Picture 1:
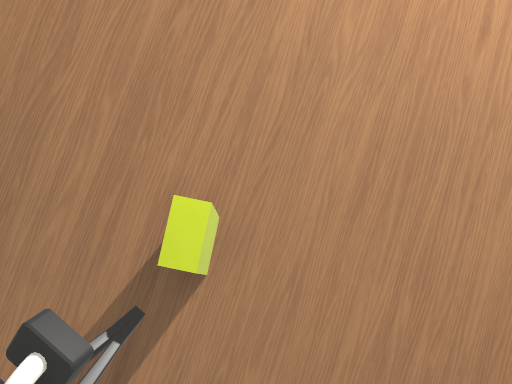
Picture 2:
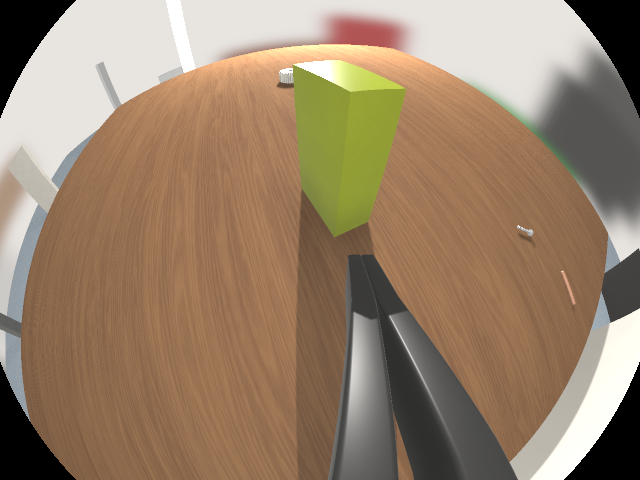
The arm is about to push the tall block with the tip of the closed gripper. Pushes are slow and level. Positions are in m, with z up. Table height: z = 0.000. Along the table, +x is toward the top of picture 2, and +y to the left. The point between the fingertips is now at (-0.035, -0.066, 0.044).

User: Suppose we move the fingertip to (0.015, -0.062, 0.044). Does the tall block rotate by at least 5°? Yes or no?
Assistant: No

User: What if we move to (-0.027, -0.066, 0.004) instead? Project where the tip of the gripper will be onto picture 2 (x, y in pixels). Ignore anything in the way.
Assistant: (346, 285)

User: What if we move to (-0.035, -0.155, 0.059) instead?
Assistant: (527, 252)

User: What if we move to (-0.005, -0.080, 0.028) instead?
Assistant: (375, 232)
